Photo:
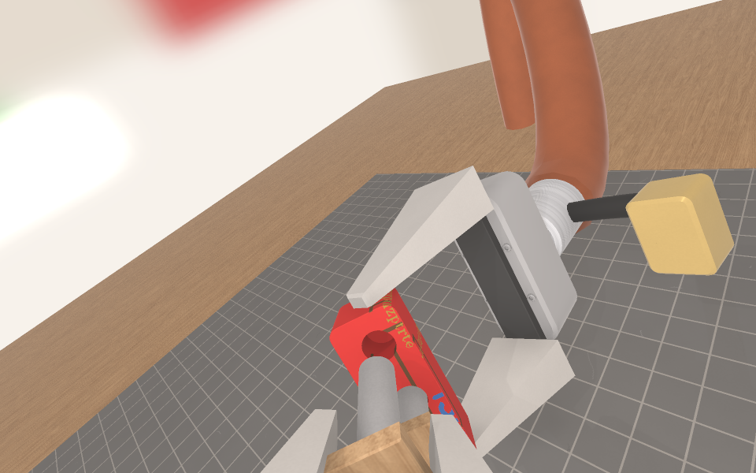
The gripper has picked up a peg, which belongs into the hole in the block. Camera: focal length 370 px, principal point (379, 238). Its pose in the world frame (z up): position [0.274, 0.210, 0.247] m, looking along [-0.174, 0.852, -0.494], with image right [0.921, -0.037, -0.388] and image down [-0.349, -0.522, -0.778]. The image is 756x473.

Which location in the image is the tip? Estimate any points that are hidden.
(376, 371)

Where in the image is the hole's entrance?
(379, 346)

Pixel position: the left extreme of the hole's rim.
(361, 344)

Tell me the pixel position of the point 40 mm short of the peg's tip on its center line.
(380, 460)

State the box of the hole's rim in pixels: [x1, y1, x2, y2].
[361, 330, 396, 362]

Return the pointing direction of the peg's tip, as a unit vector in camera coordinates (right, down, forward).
[-0.03, -0.28, 0.96]

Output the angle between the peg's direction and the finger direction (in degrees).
6 degrees

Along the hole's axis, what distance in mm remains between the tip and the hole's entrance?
12.0 mm

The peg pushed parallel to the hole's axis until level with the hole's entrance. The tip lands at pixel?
(378, 355)

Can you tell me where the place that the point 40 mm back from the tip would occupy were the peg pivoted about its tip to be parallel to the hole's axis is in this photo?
(369, 453)

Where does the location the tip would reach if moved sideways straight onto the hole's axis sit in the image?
(377, 362)

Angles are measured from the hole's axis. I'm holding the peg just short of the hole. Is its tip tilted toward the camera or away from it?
Toward the camera.

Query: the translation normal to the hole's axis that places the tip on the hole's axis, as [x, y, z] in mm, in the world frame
[1.8, 1.2, 3.4]

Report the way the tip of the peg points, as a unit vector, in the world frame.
[-0.10, 0.97, -0.24]

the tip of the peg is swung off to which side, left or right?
left

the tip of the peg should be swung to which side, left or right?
right

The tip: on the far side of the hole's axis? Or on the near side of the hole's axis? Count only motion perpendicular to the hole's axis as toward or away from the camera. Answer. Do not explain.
far side

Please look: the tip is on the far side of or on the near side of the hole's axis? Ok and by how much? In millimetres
far side, 4.0 mm
